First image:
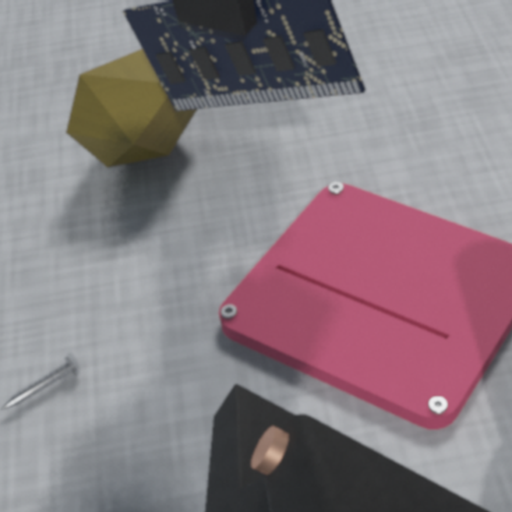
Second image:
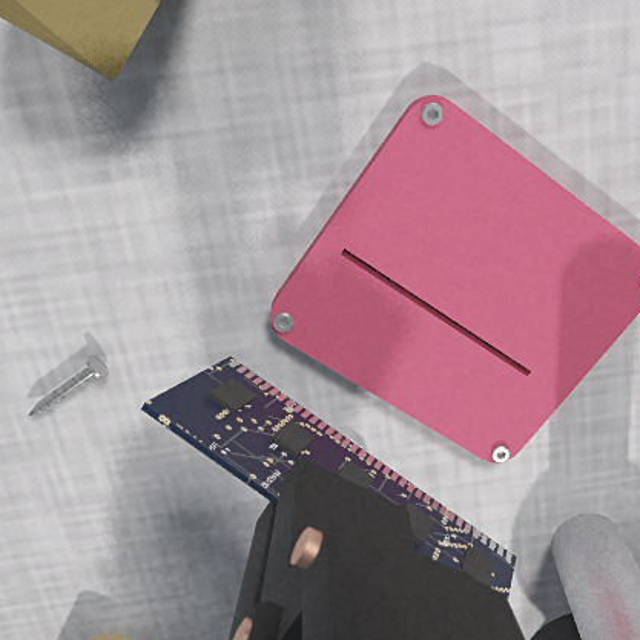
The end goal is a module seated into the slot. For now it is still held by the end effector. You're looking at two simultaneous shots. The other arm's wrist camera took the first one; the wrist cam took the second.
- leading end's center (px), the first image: (263, 101)
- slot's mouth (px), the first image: (359, 300)
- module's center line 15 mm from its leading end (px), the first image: (242, 55)
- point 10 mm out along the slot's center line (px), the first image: (358, 281)
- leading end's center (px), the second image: (370, 458)
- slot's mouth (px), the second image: (440, 315)
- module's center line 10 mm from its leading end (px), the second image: (357, 476)
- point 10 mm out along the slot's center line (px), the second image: (444, 328)
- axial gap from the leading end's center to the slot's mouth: 86.9 mm
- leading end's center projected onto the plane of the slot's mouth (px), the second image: (359, 303)
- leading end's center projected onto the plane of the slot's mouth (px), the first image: (291, 297)
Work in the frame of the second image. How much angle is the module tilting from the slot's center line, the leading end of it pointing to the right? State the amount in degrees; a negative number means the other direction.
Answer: +15
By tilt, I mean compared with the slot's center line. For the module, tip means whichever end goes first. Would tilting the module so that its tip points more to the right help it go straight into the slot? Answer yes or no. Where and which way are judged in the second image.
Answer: no
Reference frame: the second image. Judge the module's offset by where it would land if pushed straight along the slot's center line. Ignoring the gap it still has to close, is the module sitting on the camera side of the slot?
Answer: Yes
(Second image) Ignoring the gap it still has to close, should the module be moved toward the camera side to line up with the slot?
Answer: No
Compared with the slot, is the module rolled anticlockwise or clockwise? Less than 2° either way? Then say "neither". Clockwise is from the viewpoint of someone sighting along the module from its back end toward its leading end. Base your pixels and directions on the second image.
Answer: anticlockwise
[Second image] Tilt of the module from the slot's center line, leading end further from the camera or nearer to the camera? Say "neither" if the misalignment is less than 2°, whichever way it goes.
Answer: further
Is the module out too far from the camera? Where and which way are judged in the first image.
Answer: Yes
